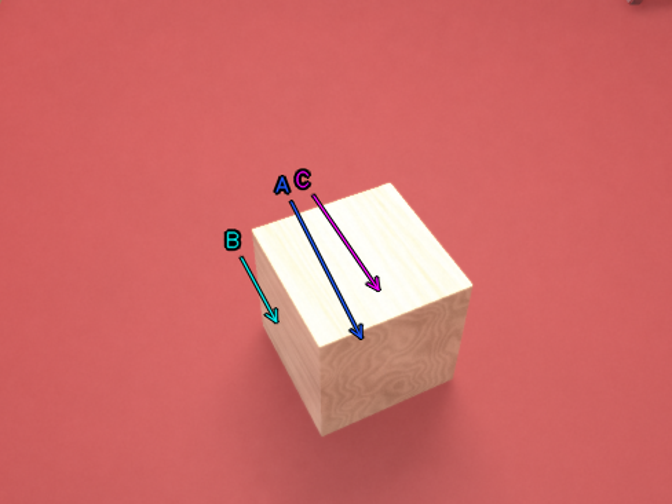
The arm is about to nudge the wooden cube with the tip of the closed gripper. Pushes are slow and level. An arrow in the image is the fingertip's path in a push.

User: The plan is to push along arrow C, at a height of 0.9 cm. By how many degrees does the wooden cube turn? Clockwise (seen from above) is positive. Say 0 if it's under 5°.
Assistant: 38
